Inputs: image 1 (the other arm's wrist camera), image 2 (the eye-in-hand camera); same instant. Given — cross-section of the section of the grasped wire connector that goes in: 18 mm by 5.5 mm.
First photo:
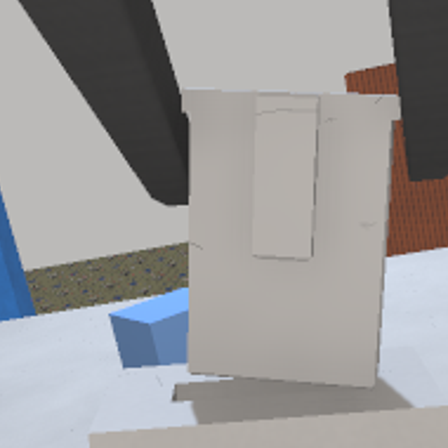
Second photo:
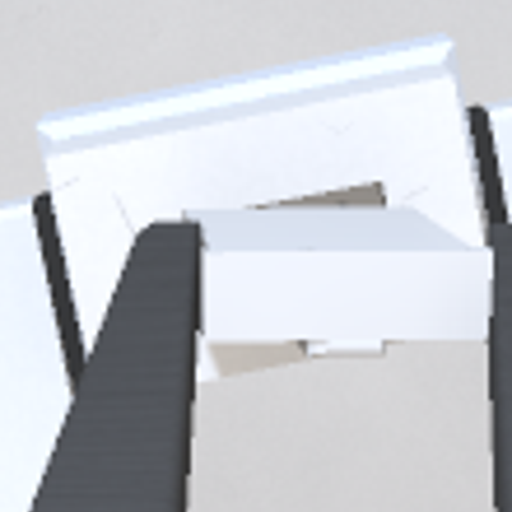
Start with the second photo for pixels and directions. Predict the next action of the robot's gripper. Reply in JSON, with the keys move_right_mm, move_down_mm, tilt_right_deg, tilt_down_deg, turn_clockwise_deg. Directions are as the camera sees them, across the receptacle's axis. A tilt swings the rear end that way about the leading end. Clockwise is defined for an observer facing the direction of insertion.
{"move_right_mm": -1.9, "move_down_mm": 0.0, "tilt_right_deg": -6, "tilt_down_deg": 1, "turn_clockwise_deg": -12}
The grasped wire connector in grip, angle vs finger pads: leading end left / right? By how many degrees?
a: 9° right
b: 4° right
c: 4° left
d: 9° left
d
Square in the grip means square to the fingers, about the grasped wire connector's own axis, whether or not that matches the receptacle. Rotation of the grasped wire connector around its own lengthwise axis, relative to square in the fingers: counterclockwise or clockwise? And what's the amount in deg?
0°
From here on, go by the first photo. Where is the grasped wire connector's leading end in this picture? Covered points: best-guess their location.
(284, 374)
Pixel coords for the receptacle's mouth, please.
(266, 385)
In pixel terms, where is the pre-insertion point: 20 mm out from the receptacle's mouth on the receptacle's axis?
(250, 180)
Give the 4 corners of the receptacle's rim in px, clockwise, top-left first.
(175, 383), (356, 369), (363, 387), (171, 402)
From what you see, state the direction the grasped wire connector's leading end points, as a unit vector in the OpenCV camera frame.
[-0.03, 0.96, 0.28]
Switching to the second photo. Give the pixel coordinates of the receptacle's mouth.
(273, 240)
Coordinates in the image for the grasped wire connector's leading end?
(297, 242)
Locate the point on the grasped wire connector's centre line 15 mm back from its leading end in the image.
(324, 270)
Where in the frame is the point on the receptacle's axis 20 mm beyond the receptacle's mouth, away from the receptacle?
(278, 283)
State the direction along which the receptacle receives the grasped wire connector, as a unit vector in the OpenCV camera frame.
[-0.02, -0.19, 0.98]
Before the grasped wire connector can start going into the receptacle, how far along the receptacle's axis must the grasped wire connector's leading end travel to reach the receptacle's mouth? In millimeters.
1 mm
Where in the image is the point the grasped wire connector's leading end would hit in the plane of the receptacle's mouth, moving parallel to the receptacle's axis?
(297, 240)
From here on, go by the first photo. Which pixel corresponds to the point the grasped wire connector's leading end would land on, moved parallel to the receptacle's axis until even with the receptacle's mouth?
(284, 385)
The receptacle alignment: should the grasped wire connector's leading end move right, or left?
left
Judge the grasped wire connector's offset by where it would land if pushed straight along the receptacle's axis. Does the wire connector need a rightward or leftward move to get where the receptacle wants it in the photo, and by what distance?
Leftward, 2 mm
